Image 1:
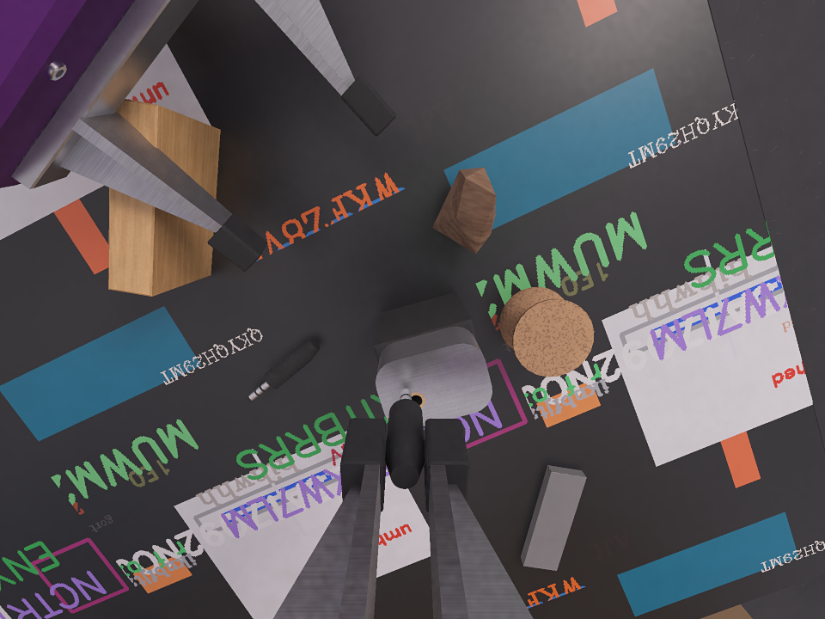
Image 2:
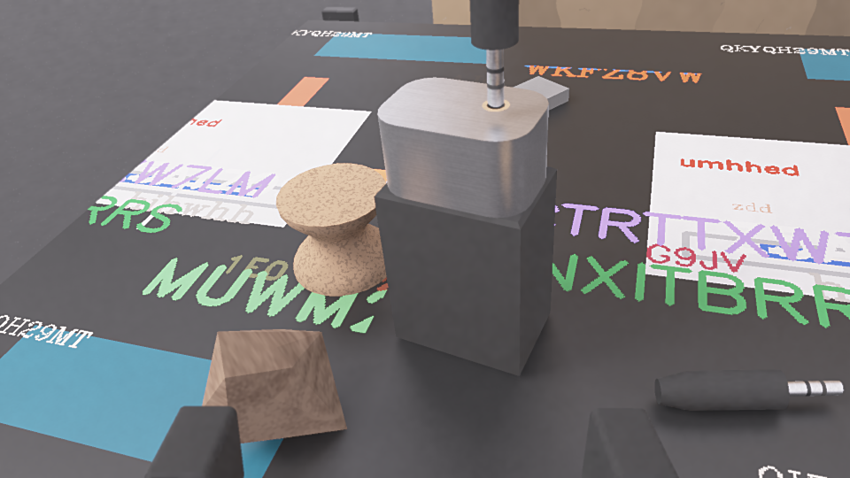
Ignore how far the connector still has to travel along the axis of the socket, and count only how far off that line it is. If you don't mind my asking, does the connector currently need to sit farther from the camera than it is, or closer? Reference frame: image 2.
farther
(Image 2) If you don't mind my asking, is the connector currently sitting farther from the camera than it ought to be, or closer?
closer
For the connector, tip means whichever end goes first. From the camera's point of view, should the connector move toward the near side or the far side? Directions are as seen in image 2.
Toward the far side.
